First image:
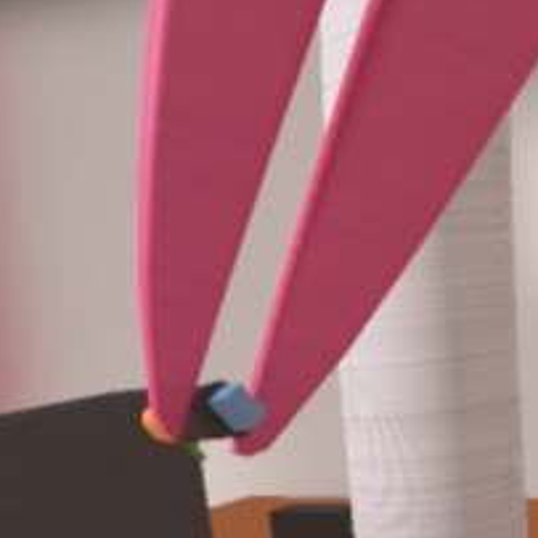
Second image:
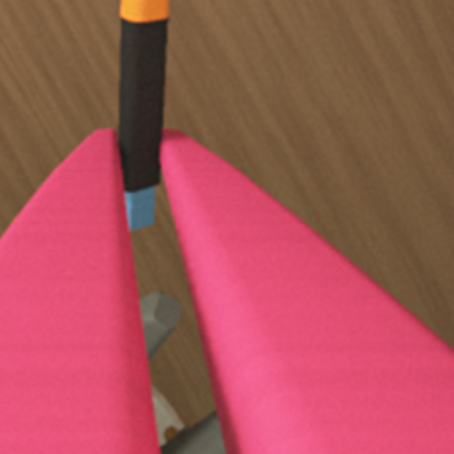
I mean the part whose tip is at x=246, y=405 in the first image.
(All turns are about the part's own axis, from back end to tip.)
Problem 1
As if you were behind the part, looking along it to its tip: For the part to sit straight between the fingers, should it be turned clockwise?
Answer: Yes

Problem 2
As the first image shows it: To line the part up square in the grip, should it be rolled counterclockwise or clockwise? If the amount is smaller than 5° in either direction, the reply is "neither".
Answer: Counterclockwise

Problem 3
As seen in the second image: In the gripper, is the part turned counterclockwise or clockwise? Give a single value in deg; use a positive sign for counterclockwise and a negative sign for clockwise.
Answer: 30

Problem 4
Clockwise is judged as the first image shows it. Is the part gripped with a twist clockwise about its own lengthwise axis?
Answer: Yes
